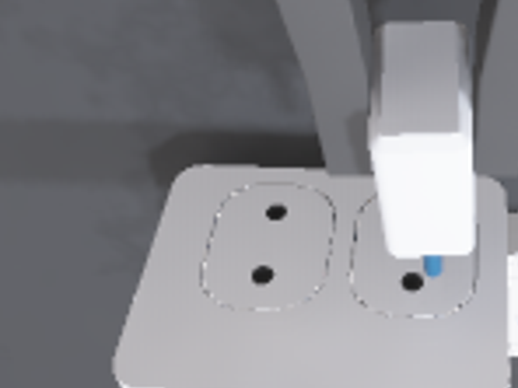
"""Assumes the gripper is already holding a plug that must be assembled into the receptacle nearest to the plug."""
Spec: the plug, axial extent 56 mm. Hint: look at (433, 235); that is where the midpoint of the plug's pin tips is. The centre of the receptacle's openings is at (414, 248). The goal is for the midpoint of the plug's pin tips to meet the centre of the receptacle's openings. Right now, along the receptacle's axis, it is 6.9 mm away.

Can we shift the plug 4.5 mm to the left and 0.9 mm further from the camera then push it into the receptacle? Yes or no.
No. Tilt the plug's tail end 3 deg to the right and 4 deg further from the camera, pivoting on its tip. Roll it 3 deg clockwise, as seen from its tail end. Then make that move, and push it straight in.

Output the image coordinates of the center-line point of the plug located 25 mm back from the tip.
(428, 173)

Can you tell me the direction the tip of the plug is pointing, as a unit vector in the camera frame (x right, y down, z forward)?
[0.05, 0.62, 0.78]

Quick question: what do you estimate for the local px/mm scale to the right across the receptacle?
4.1

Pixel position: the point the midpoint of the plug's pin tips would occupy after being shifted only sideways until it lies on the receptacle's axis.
(414, 232)

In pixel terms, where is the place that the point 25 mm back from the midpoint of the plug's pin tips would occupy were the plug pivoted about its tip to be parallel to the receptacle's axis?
(434, 166)

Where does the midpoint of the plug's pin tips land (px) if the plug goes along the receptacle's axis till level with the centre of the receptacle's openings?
(433, 251)

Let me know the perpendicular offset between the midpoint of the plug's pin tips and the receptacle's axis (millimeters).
4.6
